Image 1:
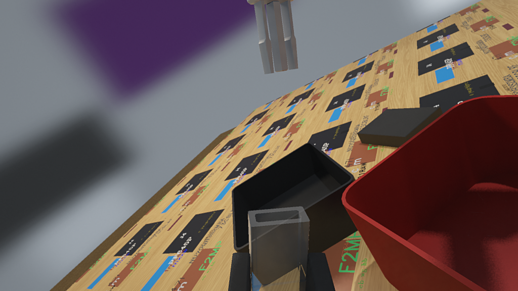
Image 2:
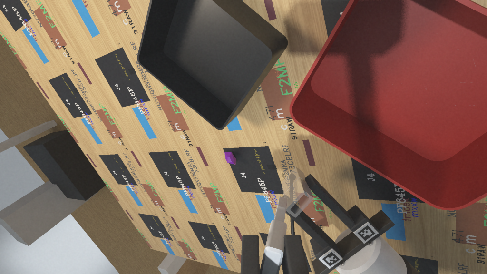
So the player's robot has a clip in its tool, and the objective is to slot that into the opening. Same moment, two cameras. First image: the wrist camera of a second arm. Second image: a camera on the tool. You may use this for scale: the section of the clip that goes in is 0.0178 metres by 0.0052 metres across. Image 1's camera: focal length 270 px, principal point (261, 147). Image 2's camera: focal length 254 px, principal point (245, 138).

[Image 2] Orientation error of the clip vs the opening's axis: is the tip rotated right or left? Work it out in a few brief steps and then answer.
Tip at (280, 208)
50 mm back along its center line: (270, 268)
If it were straight, that would be at (286, 264)
The difference has a component of 17.3 px left
At about 2.3 px/mm, that's 17.3 / 2.3 = 7.5 mm
Its tail end leans asin(7.5 / 50) = 9° that way, so its tip points right
Final answer: Right
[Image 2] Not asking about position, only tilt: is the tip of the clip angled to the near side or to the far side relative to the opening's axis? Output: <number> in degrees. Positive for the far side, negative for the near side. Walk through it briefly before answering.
Tip at (280, 208)
50 mm back along its center line: (270, 268)
If it were straight, that would be at (286, 264)
The difference has a component of 3.1 px to the far side
At about 2.03 px/mm, that's 3.1 / 2.03 = 1.5 mm
Its tail end leans asin(1.5 / 50) = 2° that way, so its tip points to the near side
Final answer: -2
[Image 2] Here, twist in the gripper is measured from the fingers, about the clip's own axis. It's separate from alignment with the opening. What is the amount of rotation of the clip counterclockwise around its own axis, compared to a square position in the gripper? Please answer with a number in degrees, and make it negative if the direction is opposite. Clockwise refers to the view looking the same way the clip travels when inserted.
-11
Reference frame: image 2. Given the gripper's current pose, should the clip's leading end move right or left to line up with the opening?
Right
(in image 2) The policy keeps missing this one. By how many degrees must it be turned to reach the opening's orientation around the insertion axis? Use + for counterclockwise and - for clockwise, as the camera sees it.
-28°
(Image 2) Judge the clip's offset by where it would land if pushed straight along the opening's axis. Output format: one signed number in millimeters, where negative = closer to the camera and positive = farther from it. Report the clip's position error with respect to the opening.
-27.7
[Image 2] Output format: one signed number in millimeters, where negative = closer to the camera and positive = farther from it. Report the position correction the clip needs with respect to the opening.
27.7
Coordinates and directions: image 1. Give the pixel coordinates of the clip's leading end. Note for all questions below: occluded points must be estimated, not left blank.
(281, 71)
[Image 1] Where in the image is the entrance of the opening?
(278, 216)
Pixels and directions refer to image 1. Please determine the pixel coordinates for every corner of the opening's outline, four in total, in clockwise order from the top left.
(254, 213), (298, 209), (302, 218), (256, 222)
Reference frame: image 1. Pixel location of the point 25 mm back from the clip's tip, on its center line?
(273, 11)
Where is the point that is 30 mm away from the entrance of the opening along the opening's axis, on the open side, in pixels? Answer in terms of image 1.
(278, 147)
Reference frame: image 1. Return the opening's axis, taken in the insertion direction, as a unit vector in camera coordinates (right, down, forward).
[0.01, 0.94, 0.33]
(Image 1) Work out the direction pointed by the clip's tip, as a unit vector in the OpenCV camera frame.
[0.16, 0.95, 0.28]
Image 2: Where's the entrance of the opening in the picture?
(299, 204)
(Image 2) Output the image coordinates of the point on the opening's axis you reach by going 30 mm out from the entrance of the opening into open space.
(304, 223)
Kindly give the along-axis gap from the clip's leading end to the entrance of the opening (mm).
55.8 mm
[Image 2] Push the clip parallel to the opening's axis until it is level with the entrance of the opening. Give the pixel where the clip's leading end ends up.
(277, 176)
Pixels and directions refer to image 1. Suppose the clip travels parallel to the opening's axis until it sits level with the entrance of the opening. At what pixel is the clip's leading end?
(280, 182)
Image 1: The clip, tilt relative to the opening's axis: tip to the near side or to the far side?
Near side
